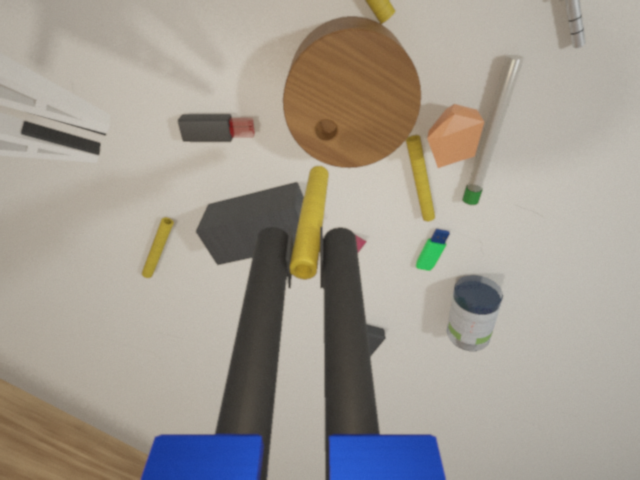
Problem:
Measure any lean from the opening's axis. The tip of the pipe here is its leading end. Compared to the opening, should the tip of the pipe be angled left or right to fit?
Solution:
Left.

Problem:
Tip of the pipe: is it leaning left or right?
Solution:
Right.

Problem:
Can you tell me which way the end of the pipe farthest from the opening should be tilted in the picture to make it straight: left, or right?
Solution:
Right

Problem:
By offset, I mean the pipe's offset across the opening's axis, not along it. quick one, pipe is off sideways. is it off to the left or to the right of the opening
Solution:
to the left

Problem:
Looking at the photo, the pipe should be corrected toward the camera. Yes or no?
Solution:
Yes

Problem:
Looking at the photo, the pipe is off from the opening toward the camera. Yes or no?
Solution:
No

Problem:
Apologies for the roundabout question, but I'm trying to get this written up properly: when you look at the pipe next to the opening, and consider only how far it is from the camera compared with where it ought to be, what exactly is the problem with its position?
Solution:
It's too far from the camera
